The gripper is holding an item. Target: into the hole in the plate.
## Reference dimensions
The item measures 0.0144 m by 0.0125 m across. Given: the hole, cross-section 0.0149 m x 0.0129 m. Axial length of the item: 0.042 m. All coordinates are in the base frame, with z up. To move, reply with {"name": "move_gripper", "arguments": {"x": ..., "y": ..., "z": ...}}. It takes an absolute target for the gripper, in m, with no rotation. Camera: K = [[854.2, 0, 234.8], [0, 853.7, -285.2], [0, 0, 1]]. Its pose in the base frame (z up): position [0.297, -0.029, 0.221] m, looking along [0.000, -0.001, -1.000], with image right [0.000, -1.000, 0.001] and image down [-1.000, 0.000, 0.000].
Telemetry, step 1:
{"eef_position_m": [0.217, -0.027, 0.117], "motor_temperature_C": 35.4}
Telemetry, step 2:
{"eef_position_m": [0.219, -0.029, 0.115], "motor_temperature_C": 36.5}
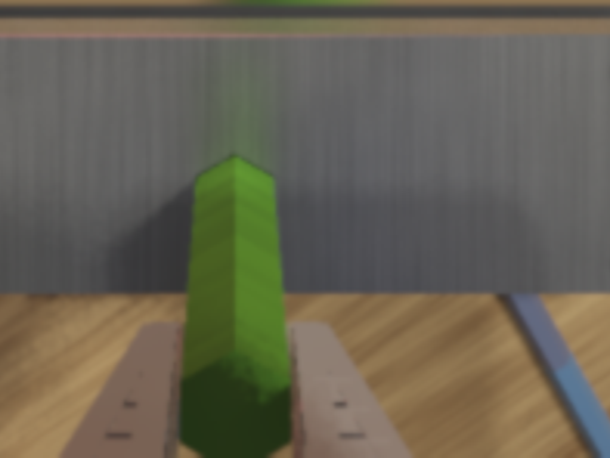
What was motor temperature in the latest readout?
36.5 C
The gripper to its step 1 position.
{"name": "move_gripper", "arguments": {"x": 0.217, "y": -0.027, "z": 0.117}}
